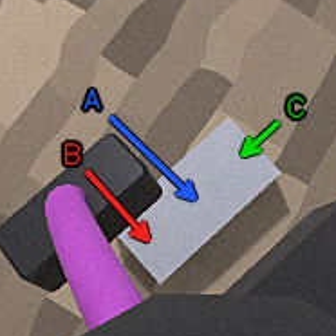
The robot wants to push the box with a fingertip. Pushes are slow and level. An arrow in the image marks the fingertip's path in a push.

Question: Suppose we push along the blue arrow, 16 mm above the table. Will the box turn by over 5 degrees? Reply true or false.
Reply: false
